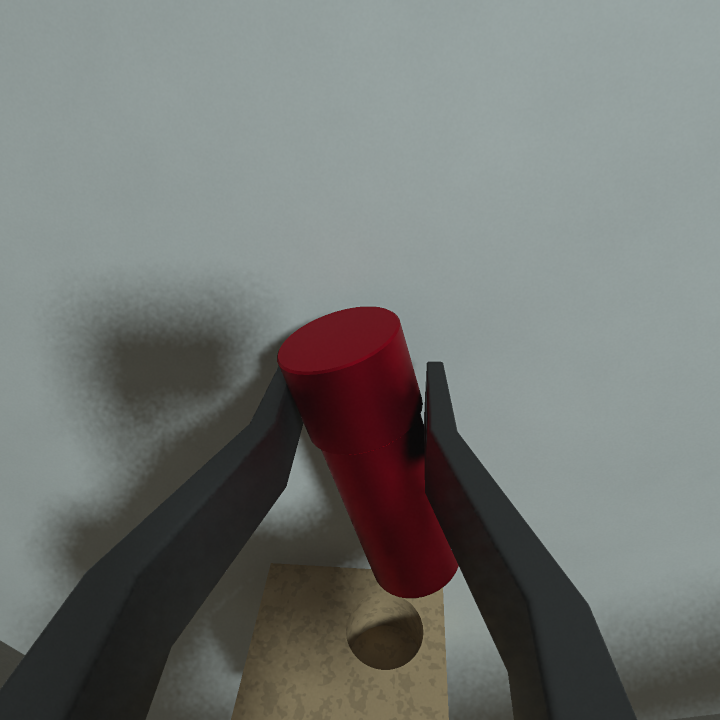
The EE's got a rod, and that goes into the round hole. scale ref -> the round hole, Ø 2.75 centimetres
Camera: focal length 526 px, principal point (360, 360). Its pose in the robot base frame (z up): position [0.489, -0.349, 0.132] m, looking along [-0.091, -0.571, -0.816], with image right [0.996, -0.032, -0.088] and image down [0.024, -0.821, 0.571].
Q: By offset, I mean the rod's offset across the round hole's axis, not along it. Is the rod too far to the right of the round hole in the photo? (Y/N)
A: Y
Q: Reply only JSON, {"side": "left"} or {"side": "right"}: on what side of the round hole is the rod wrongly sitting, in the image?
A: {"side": "right"}
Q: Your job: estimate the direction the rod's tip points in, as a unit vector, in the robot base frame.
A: [0.26, -0.96, 0.07]
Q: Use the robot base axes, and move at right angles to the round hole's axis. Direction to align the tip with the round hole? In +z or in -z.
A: -z
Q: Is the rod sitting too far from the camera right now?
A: No
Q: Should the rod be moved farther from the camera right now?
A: Yes
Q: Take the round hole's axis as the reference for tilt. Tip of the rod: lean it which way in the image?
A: Left
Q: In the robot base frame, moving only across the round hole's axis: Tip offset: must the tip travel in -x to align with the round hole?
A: Yes
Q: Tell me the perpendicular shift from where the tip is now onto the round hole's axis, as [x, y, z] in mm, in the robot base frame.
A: [-10.1, 0.0, -2.4]
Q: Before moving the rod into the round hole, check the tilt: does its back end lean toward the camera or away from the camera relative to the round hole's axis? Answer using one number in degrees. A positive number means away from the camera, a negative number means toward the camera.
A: 4.1
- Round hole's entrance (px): (384, 629)
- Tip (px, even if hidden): (416, 561)
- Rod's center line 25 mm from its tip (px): (395, 502)
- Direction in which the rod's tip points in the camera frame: [0.28, 0.83, 0.47]
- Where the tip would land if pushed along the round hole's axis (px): (413, 638)
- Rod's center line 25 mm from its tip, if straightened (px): (419, 506)
